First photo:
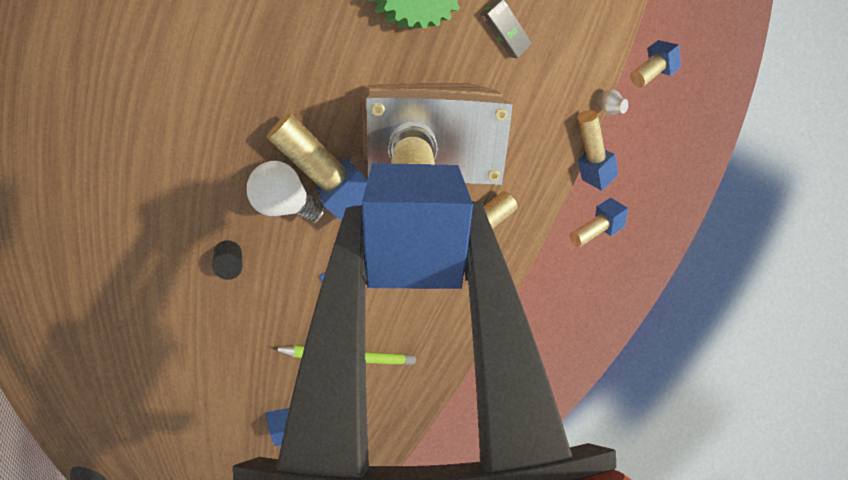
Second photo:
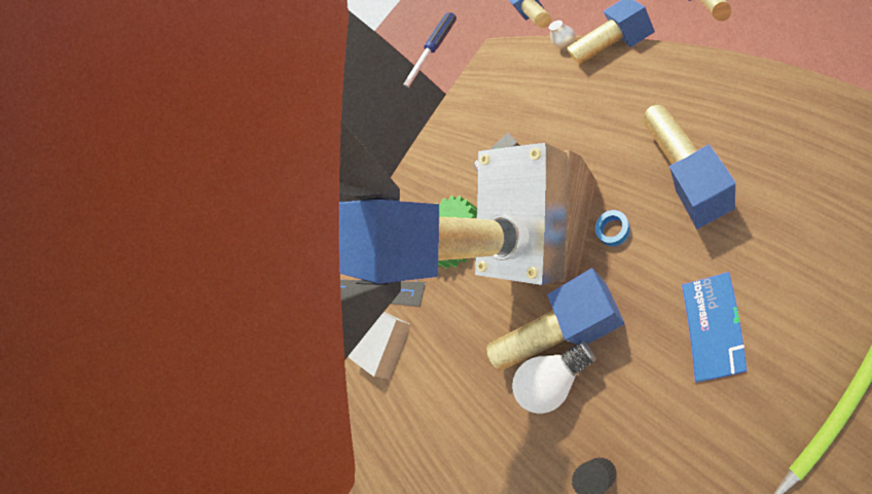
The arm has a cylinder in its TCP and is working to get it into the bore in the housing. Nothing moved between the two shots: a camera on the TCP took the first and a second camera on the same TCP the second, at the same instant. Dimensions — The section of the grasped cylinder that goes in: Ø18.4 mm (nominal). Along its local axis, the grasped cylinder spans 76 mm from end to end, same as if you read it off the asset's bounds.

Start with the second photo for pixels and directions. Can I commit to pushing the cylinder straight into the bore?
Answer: Yes. It's lined up and straight, so push it straight in.
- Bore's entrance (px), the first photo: [412, 149]
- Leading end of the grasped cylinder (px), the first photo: [412, 156]
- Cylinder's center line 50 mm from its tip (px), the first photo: [414, 205]
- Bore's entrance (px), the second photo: [500, 237]
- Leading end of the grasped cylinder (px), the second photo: [488, 238]
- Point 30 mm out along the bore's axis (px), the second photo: [461, 237]
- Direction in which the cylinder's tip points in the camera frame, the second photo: [0.73, -0.02, 0.69]
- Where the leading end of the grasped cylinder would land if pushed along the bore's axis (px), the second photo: [500, 238]
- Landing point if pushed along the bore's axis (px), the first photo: [412, 149]
